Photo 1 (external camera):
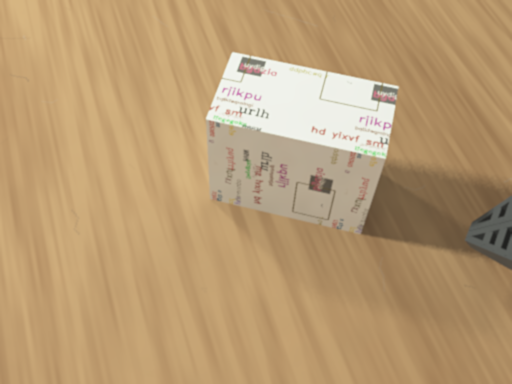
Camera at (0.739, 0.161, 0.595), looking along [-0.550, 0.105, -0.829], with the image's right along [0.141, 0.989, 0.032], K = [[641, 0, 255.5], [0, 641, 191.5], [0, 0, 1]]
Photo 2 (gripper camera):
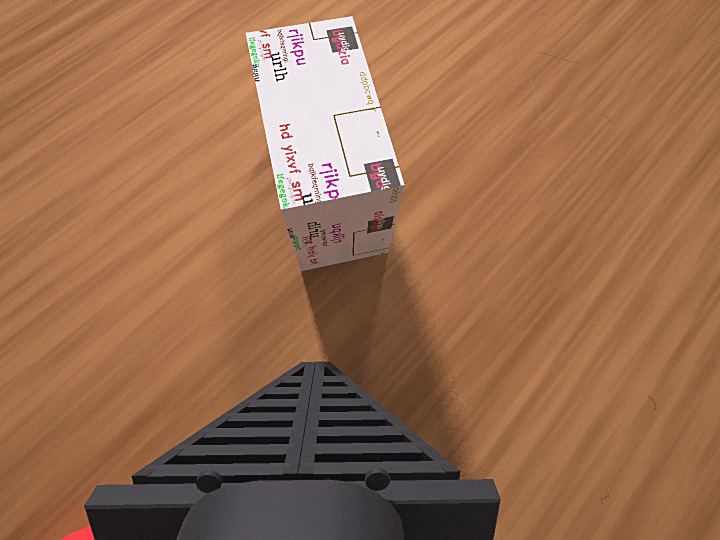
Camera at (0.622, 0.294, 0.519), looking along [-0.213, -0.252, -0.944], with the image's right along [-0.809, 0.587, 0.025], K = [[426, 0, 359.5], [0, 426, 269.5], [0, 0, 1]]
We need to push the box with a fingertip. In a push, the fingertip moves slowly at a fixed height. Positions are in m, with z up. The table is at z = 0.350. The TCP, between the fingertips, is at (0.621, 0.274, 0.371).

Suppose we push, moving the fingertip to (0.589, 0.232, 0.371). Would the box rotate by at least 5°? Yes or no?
No

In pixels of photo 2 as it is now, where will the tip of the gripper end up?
(324, 227)

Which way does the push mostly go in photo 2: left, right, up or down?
up
